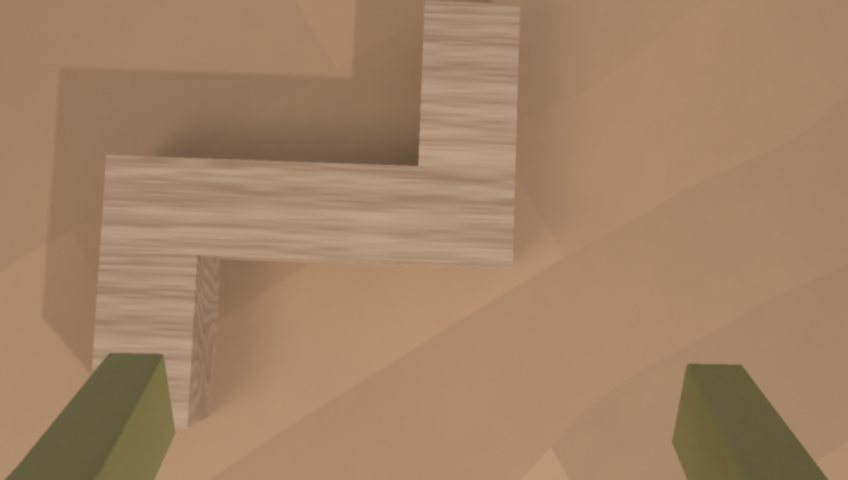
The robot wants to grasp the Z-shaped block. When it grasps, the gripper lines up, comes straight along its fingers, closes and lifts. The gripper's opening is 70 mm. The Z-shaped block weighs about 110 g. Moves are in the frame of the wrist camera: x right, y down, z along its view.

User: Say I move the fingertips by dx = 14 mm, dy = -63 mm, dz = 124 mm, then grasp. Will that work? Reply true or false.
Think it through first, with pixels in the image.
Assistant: Open fingertips: [352, 99] and [590, 103]
Their height above the table: 36 mm
Way in: clear.
Between the pads: nothing. They close 6 mm short of it.
Answer: false

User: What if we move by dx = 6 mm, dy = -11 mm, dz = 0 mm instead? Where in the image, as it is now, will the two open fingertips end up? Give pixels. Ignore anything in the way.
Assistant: [212, 313] and [721, 323]

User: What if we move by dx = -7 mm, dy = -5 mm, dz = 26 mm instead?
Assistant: [176, 336] and [588, 344]

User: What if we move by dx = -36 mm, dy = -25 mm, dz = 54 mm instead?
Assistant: [77, 220] and [418, 226]

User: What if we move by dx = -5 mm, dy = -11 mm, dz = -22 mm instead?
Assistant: [59, 334] and [696, 346]
